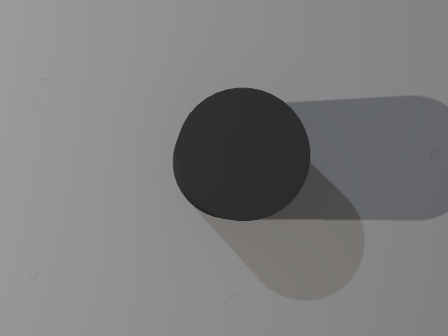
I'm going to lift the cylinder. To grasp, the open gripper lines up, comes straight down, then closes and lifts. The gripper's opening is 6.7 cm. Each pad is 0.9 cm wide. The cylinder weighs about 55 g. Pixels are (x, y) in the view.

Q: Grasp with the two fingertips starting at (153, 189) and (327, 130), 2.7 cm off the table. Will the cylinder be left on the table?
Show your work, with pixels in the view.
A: Way in: clear.
The fingers overlap it by 0.8 cm from their tips.
Width at the pads: 4.6 cm
Once gripped, the pads press on it head-on.
Weight: about 55 g
Center of mass: (235, 158), 0.2 cm horizontally from the middle of where it's gripped
The pads can hold that.
Answer: No.
